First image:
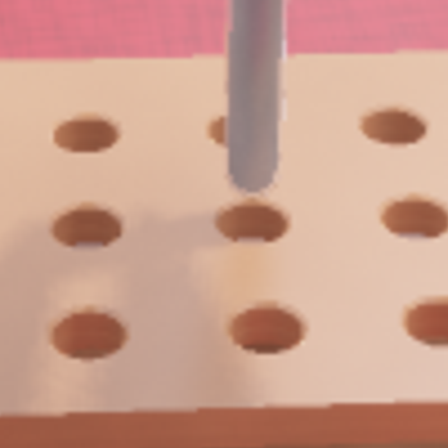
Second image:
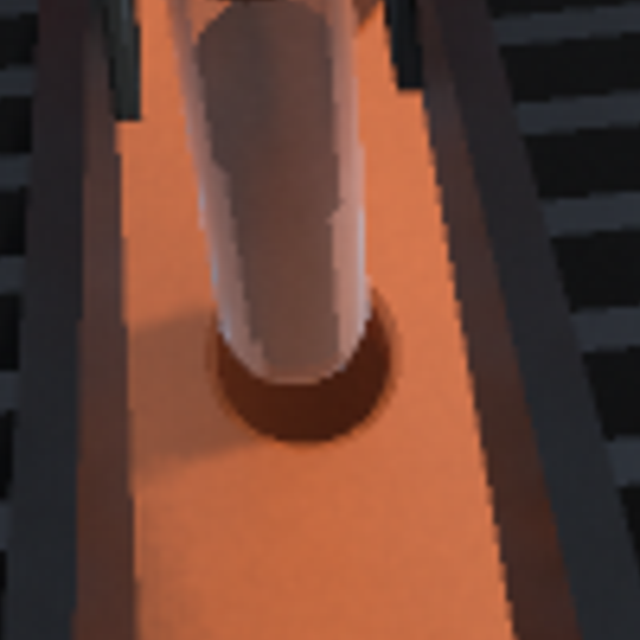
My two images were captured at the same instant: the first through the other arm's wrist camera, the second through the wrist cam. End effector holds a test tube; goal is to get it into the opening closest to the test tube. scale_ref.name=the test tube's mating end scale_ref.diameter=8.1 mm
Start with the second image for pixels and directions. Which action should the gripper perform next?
It's lined up and straight, so slide it straight in.
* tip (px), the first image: (251,192)
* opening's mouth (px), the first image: (252,220)
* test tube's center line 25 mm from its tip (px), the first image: (255,38)
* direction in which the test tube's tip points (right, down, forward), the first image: [-0.01, 0.79, 0.62]
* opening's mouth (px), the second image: (303,353)
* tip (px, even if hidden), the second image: (295,329)
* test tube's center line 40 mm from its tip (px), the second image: (264,48)
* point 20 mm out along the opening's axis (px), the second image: (291,233)
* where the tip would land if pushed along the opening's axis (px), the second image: (298,357)
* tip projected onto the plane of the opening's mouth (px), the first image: (250,221)
